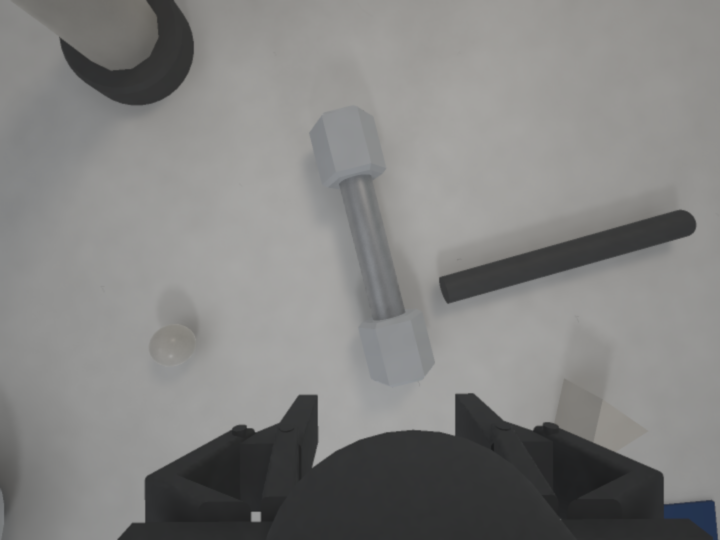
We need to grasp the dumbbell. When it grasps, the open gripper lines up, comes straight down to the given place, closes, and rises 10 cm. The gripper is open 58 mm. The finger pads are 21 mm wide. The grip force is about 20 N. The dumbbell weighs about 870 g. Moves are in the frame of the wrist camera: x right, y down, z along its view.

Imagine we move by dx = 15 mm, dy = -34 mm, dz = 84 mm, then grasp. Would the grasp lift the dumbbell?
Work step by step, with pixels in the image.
Open fingertips: [356, 312] and [441, 312]
Their height above the table: 34 mm
Way in: clear.
The fingers overlap it by 8 mm from their tips.
They meet a corner or a slope.
That's too steep for friction to hold.
Answer: No
